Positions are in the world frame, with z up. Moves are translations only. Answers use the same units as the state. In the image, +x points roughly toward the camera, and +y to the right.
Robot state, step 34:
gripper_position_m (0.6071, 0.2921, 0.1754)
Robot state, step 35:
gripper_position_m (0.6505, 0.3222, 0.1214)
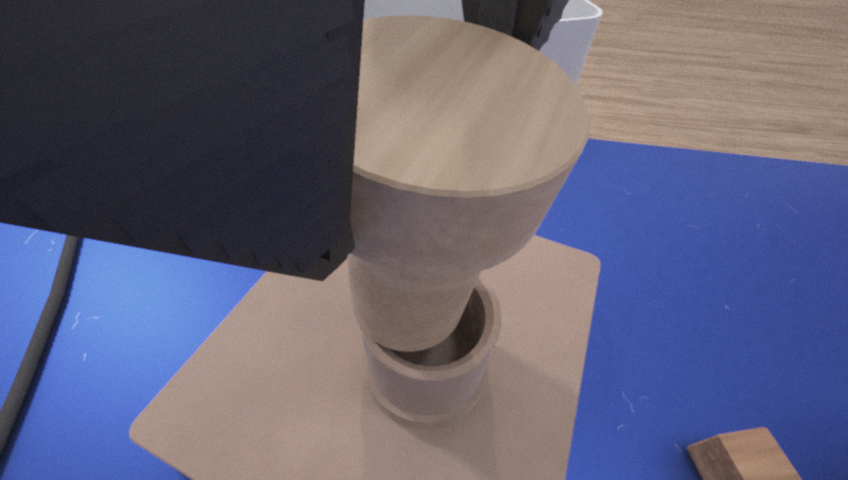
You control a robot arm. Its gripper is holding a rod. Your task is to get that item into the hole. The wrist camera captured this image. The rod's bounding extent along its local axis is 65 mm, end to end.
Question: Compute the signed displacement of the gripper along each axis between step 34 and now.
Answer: (0.0434, 0.0301, -0.0540)
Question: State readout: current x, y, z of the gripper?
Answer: (0.6505, 0.3222, 0.1214)
